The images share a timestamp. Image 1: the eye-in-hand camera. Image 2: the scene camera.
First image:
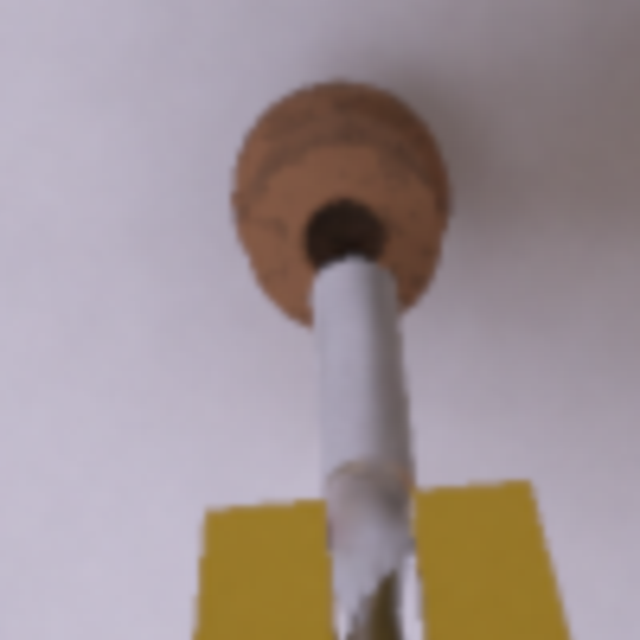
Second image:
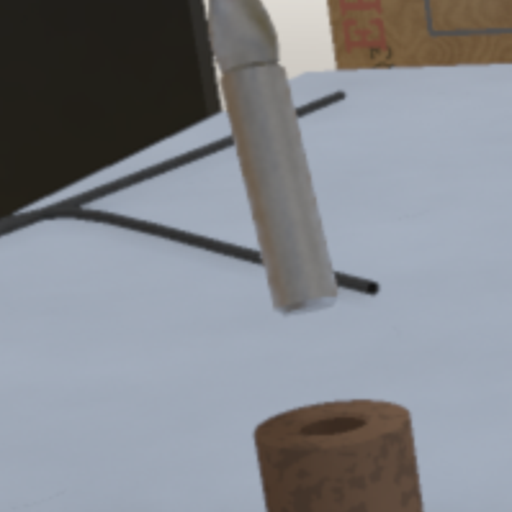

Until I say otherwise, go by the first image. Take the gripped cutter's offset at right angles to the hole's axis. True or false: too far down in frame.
True
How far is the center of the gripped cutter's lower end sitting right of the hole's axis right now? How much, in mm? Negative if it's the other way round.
0.6
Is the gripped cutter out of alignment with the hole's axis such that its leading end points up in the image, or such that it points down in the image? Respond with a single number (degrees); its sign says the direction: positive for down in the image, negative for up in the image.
-20
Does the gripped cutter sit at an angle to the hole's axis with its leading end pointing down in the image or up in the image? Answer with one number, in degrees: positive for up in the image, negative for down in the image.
20
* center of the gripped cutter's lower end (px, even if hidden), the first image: [354, 290]
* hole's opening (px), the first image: [344, 241]
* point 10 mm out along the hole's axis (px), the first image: [346, 265]
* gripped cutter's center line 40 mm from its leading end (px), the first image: [376, 582]
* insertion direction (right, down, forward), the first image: [-0.09, -0.21, 0.97]
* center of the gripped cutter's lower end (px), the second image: [308, 309]
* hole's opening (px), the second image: [332, 423]
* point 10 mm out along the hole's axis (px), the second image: [320, 346]
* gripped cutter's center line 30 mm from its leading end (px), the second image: [251, 69]
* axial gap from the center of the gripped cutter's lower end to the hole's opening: 14.5 mm
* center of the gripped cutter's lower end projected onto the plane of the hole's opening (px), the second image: [325, 421]
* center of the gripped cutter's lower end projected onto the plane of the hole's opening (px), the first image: [350, 252]
